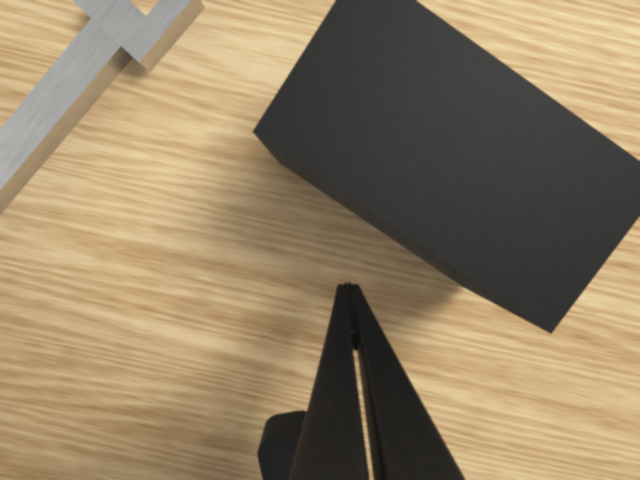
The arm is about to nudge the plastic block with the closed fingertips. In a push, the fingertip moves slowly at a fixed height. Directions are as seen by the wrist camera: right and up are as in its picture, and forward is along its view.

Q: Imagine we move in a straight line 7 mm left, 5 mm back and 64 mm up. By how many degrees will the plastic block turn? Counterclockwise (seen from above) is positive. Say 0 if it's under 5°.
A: -21

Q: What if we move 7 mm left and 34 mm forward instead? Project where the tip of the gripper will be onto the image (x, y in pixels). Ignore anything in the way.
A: [328, 280]

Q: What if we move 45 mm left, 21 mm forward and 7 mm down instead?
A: [245, 299]

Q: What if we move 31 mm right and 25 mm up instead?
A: [425, 229]

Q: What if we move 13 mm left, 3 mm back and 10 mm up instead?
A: [314, 267]

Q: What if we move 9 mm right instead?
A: [370, 290]
